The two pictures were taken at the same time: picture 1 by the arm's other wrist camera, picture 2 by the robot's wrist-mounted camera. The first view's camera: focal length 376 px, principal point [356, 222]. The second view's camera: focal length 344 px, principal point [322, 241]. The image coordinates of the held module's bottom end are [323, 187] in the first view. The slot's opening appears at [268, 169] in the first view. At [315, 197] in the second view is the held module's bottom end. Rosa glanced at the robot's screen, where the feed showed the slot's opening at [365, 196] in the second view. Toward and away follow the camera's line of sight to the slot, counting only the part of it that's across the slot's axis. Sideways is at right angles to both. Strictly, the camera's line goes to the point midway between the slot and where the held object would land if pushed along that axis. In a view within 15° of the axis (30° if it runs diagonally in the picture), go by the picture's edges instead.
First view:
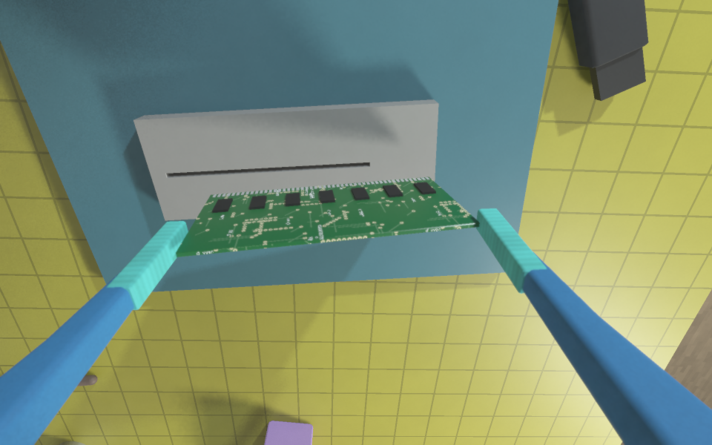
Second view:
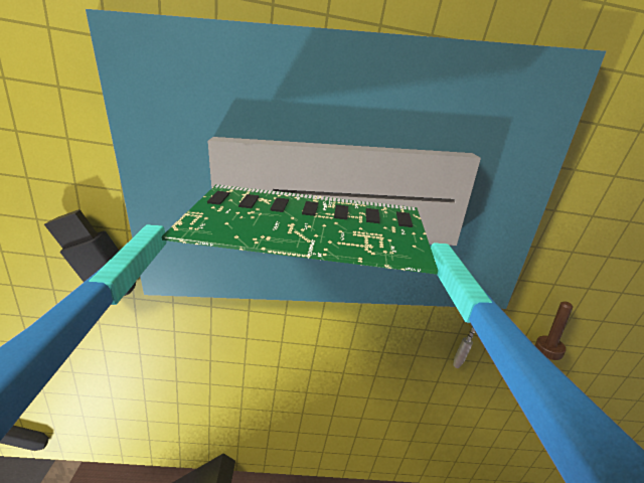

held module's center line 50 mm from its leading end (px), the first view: [334, 233]
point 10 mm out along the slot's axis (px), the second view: [368, 202]
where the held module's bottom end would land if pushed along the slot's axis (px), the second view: [314, 186]
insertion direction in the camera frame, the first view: [-0.03, -0.46, 0.89]
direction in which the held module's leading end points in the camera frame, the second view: [0.10, -0.49, 0.86]
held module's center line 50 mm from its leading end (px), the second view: [298, 249]
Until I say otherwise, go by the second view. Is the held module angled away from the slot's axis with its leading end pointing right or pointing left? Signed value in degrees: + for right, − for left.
7.6
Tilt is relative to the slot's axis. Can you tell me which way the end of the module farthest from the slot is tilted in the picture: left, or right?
Left
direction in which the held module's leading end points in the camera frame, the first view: [-0.15, -0.40, 0.90]
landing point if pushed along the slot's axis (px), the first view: [325, 174]
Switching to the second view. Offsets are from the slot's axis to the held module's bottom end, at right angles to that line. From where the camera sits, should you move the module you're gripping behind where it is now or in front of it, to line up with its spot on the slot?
Behind
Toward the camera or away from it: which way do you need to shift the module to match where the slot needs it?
Away
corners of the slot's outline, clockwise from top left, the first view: [170, 173], [365, 162], [365, 166], [171, 177]
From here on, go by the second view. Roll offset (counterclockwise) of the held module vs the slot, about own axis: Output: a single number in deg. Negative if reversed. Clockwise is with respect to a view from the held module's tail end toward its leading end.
-0.9
